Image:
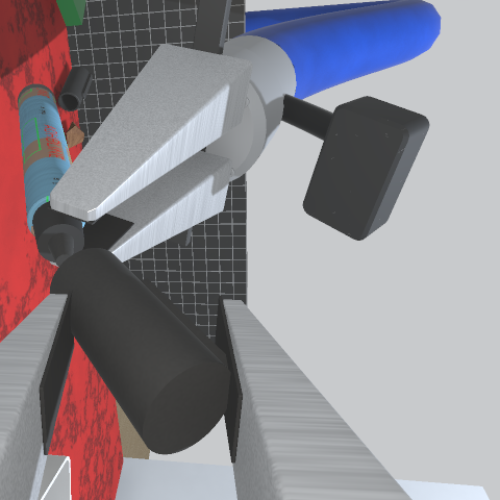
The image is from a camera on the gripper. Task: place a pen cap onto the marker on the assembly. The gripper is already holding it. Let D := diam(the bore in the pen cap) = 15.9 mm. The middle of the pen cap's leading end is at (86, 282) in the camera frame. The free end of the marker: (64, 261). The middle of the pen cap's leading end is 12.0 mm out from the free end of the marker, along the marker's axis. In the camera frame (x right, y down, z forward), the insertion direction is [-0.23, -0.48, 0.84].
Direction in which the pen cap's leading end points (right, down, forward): [-0.49, -0.35, 0.80]
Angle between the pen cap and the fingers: 32°
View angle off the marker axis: 37°
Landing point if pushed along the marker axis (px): (80, 253)

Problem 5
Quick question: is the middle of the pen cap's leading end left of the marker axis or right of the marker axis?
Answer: Right

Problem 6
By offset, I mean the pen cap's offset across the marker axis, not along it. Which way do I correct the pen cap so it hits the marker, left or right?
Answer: left

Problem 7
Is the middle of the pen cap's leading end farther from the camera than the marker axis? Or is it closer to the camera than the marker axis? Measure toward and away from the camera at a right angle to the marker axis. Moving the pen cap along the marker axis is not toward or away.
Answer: Closer

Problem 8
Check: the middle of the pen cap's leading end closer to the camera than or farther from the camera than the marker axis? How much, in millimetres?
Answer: 1.4 mm closer

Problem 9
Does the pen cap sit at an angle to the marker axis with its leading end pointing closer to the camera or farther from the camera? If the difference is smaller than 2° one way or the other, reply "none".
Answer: Farther

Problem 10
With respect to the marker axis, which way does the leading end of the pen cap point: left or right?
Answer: Left

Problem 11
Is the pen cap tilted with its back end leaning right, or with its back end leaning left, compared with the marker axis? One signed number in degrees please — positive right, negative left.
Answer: 17
